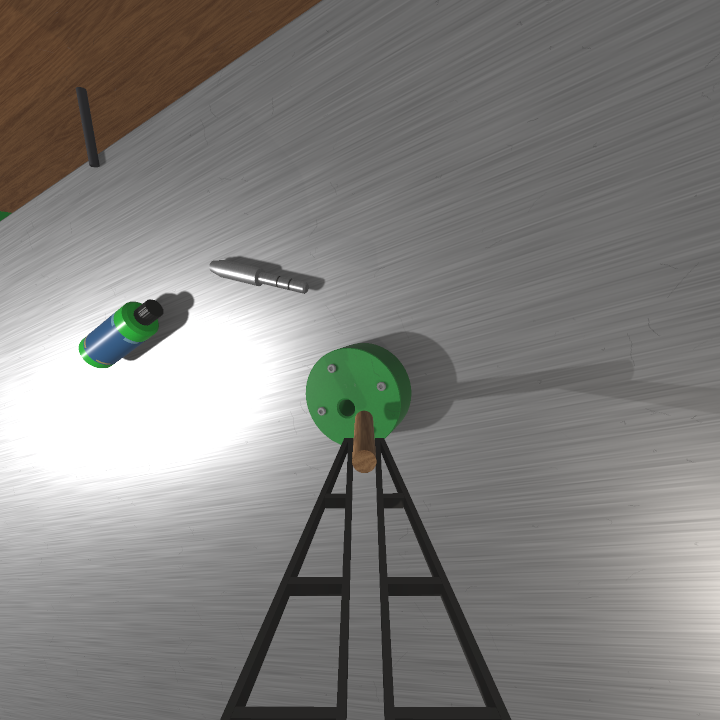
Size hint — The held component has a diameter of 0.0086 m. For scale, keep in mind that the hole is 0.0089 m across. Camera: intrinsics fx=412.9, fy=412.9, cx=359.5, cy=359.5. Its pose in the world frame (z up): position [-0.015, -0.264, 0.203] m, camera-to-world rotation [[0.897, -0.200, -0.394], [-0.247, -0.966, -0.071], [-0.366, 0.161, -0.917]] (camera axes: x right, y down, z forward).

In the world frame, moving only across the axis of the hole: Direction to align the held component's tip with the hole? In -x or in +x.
-x

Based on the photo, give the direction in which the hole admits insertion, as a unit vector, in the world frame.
[0.00, 0.00, -1.00]

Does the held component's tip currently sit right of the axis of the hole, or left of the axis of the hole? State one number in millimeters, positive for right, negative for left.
13

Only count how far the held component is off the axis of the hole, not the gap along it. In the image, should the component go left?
Yes

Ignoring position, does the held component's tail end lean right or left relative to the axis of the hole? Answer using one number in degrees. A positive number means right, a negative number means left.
21

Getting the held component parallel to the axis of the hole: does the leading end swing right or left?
Right

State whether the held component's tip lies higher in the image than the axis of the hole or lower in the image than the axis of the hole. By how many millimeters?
2 mm lower

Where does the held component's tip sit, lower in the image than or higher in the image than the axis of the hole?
Lower

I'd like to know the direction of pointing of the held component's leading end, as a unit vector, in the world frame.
[-0.35, 0.08, -0.93]

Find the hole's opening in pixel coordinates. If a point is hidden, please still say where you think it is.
x=346, y=408

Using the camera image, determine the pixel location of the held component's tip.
x=364, y=419

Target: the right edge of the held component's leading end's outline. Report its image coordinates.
x=373, y=419

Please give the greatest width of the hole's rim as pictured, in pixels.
18

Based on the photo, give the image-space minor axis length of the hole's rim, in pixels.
16

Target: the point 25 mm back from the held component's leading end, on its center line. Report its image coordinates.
x=364, y=437

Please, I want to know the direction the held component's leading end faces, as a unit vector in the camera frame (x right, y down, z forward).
[0.01, -0.16, 0.99]

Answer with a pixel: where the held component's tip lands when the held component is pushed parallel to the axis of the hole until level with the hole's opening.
x=369, y=414

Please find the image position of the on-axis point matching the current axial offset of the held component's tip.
x=339, y=412
